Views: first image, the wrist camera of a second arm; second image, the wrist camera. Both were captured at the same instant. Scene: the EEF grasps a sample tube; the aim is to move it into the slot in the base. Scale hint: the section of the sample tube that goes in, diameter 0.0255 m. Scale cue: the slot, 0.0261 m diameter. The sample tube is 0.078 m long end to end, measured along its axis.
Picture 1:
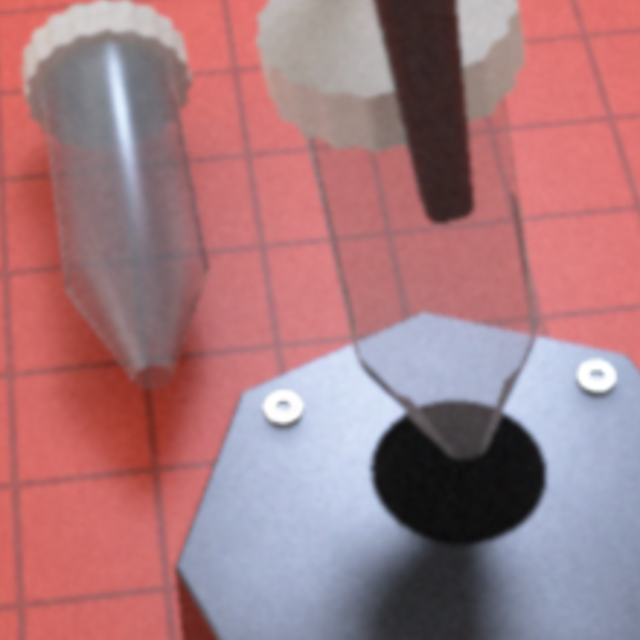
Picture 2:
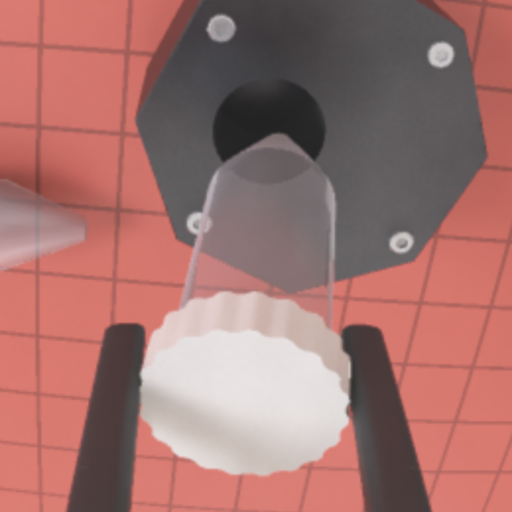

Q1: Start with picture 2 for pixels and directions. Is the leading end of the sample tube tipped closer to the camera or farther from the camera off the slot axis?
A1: Closer
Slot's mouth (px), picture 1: x=458, y=470
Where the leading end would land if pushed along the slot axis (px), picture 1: x=463, y=478
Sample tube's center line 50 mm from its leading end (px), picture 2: x=259, y=290
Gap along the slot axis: 9.0 mm
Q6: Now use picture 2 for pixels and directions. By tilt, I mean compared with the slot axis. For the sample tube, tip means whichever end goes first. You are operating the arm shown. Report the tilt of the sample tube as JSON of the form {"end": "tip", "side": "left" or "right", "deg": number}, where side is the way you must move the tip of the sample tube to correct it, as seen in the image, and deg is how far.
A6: {"end": "tip", "side": "left", "deg": 9}
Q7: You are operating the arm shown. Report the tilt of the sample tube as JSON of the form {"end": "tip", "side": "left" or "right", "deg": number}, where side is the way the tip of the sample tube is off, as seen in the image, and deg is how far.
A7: {"end": "tip", "side": "right", "deg": 9}
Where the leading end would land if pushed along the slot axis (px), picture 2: x=275, y=131
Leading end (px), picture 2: x=278, y=146
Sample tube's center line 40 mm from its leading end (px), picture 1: x=428, y=240
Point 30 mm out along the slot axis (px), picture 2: x=278, y=187
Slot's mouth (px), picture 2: x=269, y=132
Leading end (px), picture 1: x=465, y=441
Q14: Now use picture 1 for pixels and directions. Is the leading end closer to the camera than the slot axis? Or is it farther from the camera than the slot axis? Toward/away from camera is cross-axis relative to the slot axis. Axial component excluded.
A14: Closer
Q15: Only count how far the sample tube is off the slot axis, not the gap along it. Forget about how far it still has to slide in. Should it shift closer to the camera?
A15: No
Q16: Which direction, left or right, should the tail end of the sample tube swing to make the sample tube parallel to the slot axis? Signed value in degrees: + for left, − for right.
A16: -10
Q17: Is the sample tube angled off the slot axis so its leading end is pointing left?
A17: No
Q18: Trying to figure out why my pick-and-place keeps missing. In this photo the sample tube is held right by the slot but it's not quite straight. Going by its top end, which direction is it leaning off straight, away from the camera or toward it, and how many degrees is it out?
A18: Away from the camera, 5°
